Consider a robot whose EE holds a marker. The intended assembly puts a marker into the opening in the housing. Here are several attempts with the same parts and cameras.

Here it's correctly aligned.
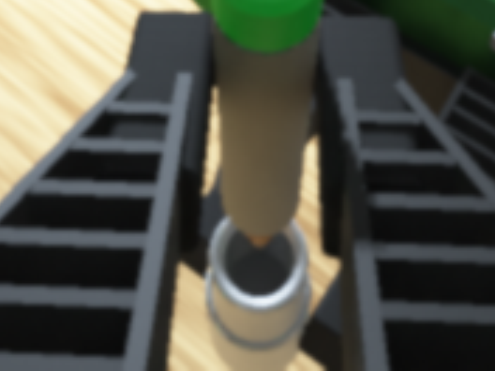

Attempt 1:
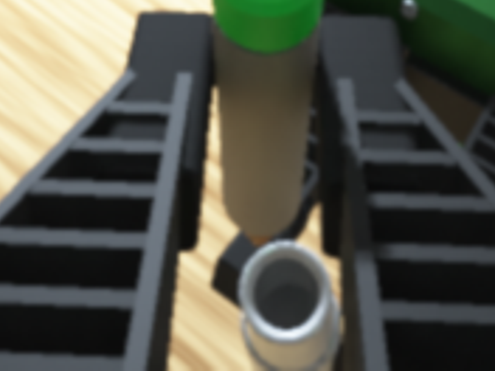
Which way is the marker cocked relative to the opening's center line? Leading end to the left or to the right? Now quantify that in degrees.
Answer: 4° left

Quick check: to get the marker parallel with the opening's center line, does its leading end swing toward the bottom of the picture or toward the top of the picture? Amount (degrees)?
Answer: 0°

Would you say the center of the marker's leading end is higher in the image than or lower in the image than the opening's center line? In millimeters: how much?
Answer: 1.0 mm higher

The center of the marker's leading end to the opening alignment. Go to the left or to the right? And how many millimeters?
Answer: 3.5 mm right

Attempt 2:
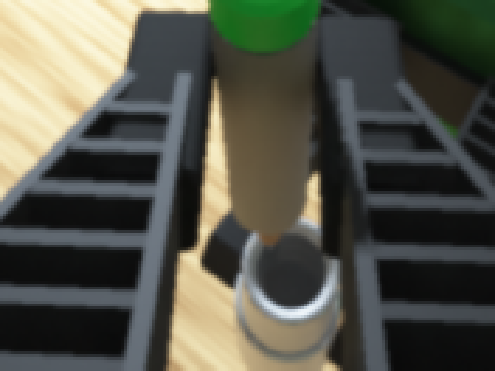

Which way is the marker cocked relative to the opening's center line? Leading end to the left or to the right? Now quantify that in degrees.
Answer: 1° right

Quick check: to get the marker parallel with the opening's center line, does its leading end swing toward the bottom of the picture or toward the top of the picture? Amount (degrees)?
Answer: 0°

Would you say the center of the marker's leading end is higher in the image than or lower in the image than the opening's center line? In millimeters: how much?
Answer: 1.5 mm higher

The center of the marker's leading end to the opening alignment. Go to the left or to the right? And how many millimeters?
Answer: 4.1 mm right

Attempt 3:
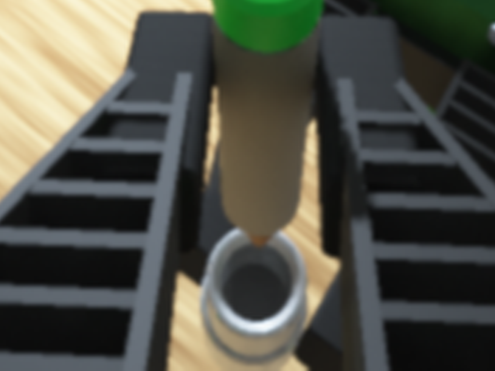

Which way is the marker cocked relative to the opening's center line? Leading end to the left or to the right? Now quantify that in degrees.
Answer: 1° right

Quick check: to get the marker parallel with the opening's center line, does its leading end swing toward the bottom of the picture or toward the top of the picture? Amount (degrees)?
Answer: 4° up

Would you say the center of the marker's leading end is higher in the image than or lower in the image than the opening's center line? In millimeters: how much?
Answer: 4.6 mm higher

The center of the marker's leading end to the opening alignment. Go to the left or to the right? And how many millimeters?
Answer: 0.4 mm left

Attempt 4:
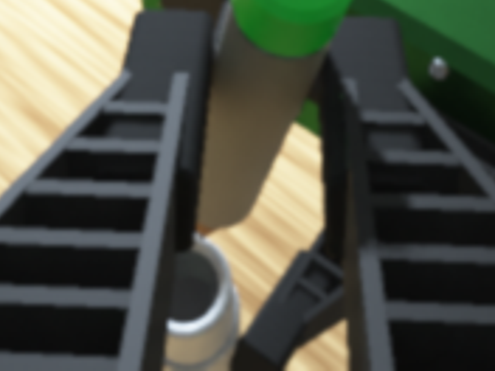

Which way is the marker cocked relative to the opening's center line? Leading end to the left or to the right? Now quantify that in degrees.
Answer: 8° left

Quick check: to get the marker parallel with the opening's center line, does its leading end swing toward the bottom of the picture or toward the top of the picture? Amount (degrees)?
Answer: 1° down

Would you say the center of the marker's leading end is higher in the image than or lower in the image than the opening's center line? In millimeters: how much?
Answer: 2.5 mm higher

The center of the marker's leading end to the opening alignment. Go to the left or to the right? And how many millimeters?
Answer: 3.8 mm left

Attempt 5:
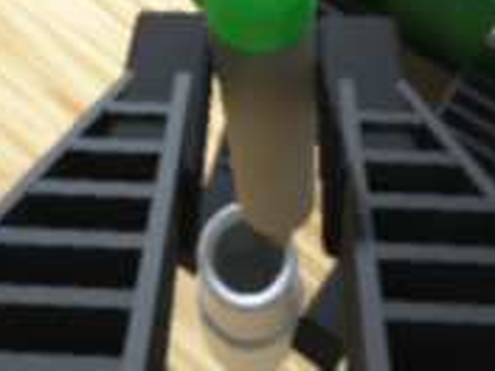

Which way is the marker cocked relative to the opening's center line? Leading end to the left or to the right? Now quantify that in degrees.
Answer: 2° right

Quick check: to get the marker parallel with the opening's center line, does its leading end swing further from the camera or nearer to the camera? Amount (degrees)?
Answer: 0°

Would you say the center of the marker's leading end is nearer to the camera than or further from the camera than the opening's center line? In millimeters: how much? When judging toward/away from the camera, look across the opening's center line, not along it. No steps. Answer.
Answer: 0.4 mm further

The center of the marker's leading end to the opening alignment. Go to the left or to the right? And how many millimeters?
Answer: 6.1 mm left

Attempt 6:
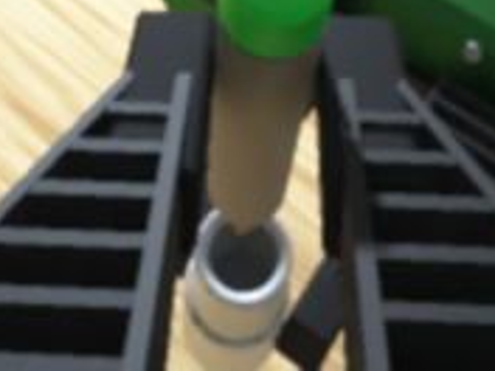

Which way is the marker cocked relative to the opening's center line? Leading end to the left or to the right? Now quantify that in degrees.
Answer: 0°

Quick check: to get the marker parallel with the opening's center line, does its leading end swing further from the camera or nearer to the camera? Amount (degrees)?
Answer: 3° nearer

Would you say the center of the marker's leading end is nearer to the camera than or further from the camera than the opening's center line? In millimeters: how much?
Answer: 1.0 mm further

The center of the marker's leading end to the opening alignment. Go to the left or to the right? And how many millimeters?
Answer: 1.2 mm right
